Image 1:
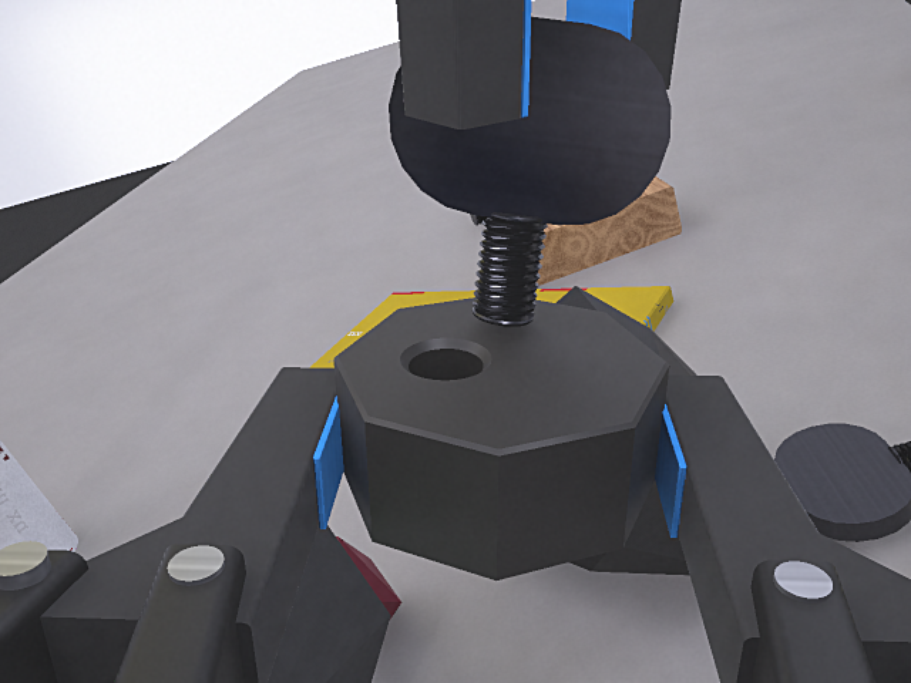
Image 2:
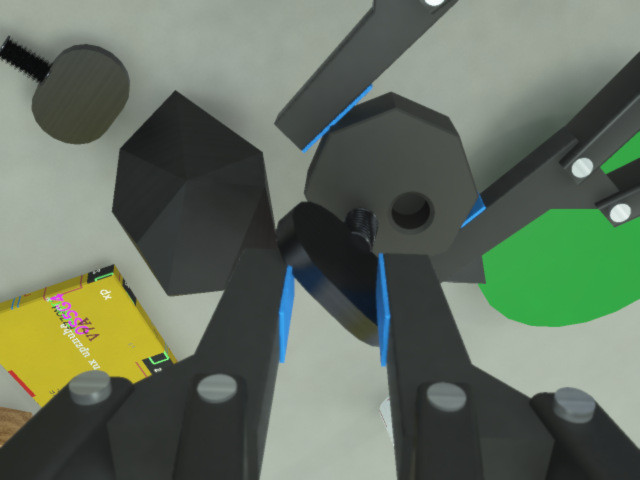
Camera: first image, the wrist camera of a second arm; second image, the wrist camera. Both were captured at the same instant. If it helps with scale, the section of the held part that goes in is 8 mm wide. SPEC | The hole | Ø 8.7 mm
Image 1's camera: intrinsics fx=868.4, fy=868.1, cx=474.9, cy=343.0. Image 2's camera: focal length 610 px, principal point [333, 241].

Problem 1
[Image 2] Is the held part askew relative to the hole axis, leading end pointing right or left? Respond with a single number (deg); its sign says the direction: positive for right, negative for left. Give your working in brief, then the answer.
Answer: Leading end at [361, 223]
30 mm back along its center line: [340, 289]
If it were straight, that would be at [364, 291]
The difference has a component of 24.1 px left
At about 5.5 px/mm, that's 24.1 / 5.5 = 4.4 mm
Its back end leans asin(4.4 / 30) = 8° that way, so its leading end points right
So: +8
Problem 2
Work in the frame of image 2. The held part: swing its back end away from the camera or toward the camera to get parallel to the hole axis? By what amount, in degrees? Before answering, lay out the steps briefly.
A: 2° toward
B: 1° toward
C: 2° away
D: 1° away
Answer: Leading end at [361, 223]
30 mm back along its center line: [340, 289]
If it were straight, that would be at [364, 291]
The difference has a component of 4.3 px toward the camera
At about 4.78 px/mm, that's 4.3 / 4.78 = 0.9 mm
Its back end leans asin(0.9 / 30) = 2° that way, so its leading end points away from the camera
So: C
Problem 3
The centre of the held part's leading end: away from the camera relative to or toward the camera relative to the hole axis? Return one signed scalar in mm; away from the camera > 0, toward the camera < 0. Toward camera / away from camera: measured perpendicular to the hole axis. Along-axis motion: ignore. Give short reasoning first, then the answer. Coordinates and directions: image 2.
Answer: Image 2: leading end at [361, 223], hole at [411, 213]
Image 1: leading end at [502, 316], hole at [445, 358]
Let g be the gap along the axis, d the offset away from image 2's camera, and s the offset to the right in image 2
s ≈ -11.3 mm
In image 2 it looks -0.5 mm out along the axis: 0.41 g + 0.91 d + 0.09 s = -0.5
In image 1 it looks 5.1 mm out along the axis: 0.89 g + 0.29 d - 0.36 s = 5.1
Solving: g = 1.1 mm, d = 0.1 mm
So: +0.1
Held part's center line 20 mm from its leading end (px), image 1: [524, 155]
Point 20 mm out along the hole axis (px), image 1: [443, 190]
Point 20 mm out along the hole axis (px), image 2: [420, 254]
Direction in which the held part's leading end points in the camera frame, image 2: [0.17, -0.43, 0.89]
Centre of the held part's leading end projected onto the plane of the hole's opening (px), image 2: [361, 220]
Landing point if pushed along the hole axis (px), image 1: [502, 325]
